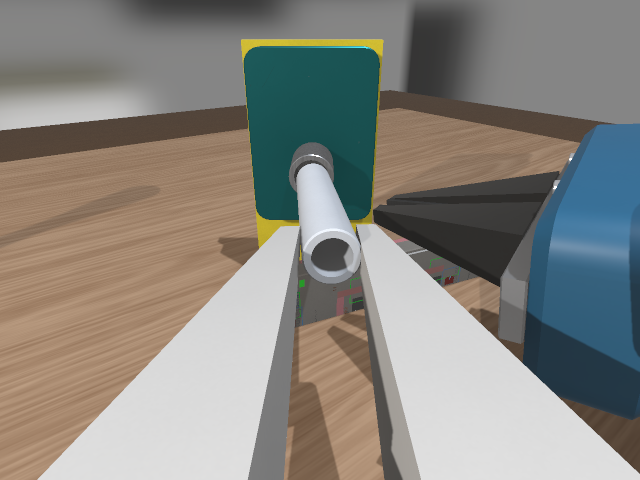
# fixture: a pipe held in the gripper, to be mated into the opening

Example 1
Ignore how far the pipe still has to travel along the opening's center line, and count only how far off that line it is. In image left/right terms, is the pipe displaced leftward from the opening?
No
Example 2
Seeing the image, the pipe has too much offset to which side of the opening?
The right
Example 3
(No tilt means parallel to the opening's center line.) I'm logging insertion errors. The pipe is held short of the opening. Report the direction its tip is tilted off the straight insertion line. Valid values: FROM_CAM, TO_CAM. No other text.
FROM_CAM
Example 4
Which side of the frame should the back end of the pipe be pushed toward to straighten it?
Left
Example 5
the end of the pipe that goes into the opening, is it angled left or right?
left
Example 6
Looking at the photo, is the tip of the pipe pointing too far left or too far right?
It's pointing too far left.
